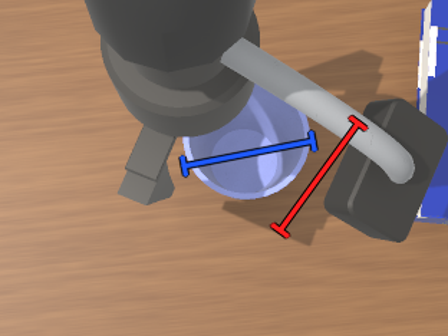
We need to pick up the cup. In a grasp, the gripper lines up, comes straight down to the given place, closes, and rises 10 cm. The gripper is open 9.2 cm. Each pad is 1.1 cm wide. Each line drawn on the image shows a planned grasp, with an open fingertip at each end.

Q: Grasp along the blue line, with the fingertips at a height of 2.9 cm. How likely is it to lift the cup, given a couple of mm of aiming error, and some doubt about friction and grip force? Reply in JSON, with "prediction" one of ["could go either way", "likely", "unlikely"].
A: {"prediction": "likely"}
